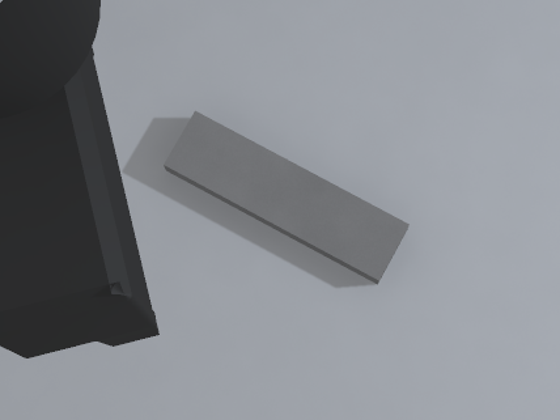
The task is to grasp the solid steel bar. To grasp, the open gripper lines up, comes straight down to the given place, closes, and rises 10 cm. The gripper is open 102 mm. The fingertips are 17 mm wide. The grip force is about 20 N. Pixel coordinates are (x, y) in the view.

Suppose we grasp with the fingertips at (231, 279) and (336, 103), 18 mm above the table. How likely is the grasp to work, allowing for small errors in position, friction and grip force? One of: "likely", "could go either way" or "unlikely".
unlikely
